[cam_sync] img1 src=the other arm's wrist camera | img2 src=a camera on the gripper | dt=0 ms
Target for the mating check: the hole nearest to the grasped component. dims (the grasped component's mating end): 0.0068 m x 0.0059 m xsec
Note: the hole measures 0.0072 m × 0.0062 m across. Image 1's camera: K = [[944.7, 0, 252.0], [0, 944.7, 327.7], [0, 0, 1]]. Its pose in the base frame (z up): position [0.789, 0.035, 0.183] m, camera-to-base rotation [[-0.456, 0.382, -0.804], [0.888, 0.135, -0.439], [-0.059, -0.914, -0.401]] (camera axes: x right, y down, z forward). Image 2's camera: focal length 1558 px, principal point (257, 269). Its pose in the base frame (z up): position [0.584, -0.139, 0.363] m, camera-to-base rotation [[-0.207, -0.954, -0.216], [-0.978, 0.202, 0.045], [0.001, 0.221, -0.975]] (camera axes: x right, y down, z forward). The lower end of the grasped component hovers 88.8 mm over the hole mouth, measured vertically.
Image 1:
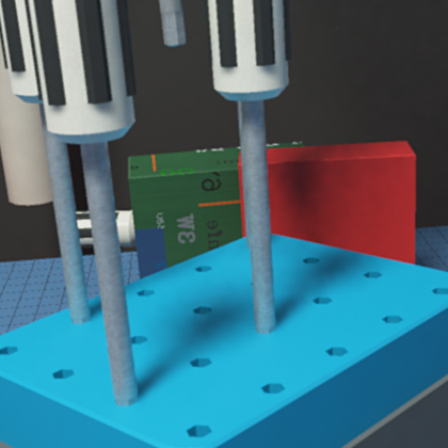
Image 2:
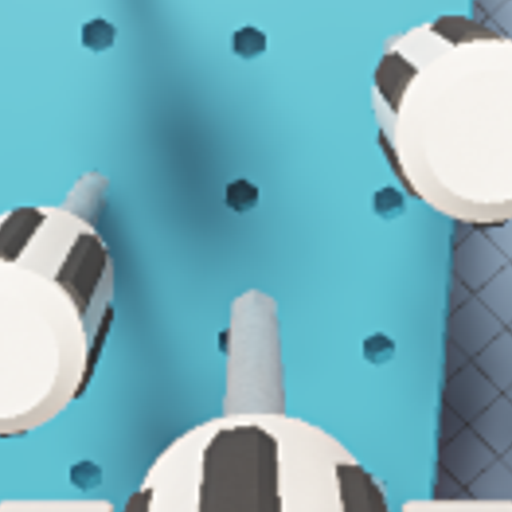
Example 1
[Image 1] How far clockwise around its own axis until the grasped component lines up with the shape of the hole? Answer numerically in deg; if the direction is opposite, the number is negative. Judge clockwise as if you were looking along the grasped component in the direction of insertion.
3
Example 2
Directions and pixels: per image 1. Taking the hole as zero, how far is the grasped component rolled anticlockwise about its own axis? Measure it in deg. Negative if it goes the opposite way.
3
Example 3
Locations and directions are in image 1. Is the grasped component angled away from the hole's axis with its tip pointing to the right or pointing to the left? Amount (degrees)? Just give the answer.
1° right
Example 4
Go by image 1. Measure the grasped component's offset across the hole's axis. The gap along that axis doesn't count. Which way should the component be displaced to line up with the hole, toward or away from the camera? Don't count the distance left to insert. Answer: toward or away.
toward
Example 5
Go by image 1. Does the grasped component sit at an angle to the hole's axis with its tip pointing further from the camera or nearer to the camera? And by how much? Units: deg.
1° further
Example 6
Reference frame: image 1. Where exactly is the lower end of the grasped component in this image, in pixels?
(175, 45)
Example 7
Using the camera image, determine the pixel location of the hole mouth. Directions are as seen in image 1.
(202, 310)
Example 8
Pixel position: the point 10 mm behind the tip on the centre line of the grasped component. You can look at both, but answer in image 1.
(171, 11)
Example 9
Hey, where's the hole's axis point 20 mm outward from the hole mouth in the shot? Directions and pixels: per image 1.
(197, 255)
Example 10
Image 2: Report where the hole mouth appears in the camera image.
(241, 195)
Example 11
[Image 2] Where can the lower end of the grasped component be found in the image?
(254, 311)
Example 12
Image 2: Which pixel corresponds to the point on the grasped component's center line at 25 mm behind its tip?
(254, 355)
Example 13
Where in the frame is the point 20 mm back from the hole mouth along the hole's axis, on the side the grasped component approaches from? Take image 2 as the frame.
(240, 214)
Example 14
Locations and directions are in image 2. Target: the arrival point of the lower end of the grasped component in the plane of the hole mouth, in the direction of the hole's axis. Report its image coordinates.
(254, 200)
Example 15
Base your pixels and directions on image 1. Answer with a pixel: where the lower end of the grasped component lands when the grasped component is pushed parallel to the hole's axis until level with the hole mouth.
(198, 307)
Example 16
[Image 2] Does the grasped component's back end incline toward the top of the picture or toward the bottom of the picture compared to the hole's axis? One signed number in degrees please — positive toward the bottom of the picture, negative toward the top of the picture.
-1
